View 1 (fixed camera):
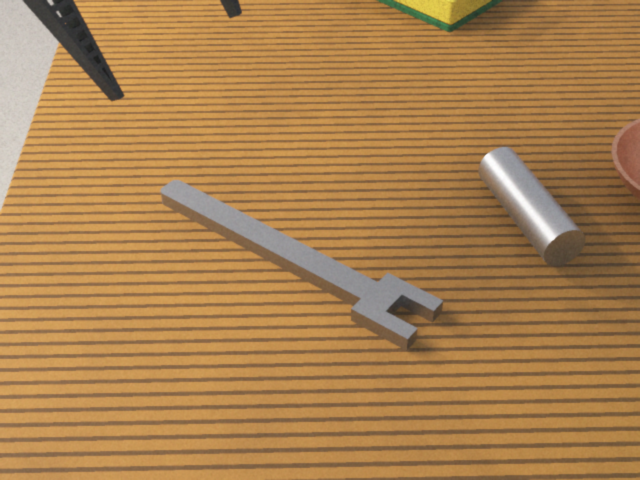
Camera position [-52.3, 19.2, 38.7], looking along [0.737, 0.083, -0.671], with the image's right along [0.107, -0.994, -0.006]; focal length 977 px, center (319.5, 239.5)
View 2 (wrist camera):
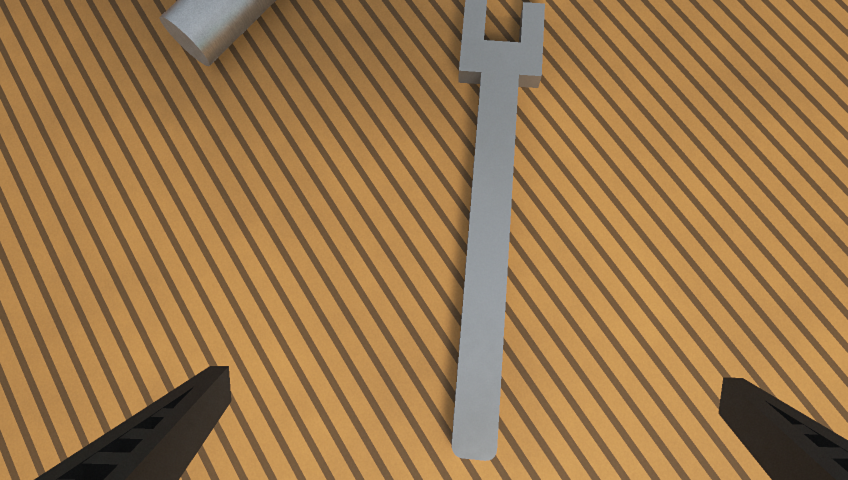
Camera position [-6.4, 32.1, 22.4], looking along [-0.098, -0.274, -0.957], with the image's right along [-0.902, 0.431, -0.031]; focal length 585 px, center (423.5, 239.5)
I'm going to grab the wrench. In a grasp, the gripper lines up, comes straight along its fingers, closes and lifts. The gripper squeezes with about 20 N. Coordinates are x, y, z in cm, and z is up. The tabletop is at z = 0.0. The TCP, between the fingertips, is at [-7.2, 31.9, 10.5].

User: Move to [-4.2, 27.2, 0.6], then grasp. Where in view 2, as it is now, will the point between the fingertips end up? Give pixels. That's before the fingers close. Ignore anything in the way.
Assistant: [332, 322]

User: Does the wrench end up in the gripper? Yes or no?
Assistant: No

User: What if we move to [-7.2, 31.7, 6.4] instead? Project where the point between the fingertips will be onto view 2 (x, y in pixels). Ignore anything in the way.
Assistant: [462, 391]

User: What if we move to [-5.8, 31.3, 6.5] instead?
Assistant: [408, 398]

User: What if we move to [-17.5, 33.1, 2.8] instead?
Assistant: [754, 298]

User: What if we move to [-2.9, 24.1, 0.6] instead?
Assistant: [271, 263]

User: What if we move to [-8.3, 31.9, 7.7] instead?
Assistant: [507, 373]

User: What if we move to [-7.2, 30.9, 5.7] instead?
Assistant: [448, 365]

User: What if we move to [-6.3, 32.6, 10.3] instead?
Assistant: [448, 445]
